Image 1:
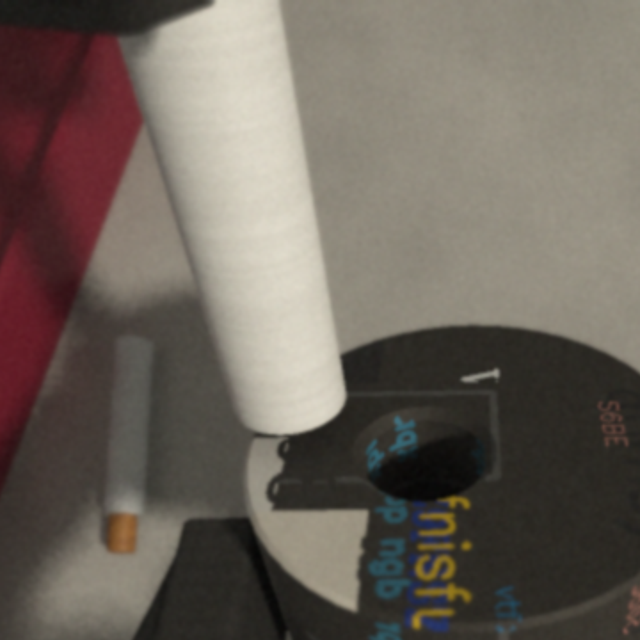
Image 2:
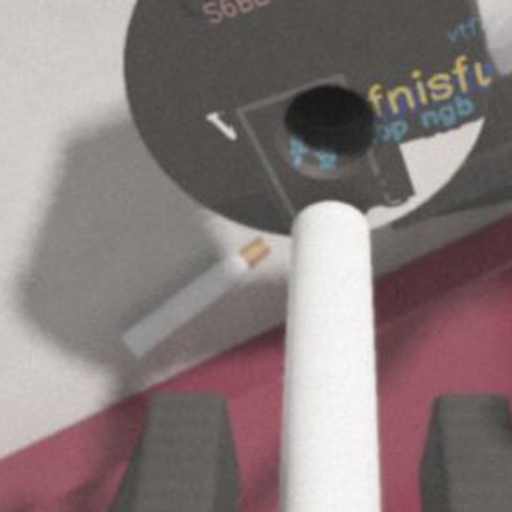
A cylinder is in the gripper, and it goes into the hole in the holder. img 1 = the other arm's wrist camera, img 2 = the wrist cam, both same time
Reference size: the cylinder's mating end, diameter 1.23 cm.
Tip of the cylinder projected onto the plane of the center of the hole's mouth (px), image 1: [296, 422]
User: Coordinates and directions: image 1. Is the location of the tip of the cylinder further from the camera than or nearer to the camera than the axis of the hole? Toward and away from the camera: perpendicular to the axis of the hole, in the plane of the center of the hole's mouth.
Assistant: Further
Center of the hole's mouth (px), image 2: [329, 133]
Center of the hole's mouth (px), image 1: [424, 451]
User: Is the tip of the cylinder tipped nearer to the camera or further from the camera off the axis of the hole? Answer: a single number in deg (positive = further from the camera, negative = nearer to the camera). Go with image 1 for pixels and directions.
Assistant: 0
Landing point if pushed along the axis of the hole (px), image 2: [330, 219]
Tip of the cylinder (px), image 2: [330, 232]
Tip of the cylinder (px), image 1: [290, 399]
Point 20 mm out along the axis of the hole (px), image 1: [411, 280]
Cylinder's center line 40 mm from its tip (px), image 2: [329, 448]
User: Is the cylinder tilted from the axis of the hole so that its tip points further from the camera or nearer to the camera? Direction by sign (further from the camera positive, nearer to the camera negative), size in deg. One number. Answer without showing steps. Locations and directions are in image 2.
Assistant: 0
